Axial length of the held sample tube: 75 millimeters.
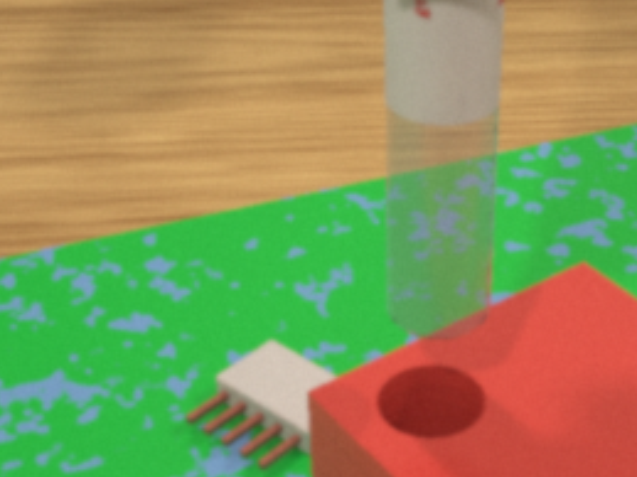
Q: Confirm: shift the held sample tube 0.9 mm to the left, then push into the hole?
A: Yes. It's already straight, so go ahead.
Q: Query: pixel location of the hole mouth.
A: [431, 400]
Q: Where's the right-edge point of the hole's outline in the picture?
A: [486, 400]
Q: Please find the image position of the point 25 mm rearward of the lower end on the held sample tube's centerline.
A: [441, 172]
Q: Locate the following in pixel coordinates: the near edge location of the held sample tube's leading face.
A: [438, 339]
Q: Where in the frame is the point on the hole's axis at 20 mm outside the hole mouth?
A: [433, 302]
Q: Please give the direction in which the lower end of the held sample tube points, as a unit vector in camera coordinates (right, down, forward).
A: [-0.07, 0.84, 0.54]
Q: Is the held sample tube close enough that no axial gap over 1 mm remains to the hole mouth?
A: No
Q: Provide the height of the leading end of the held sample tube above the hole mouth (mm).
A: 18.5
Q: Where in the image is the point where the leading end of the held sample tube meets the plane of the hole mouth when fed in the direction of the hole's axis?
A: [437, 400]
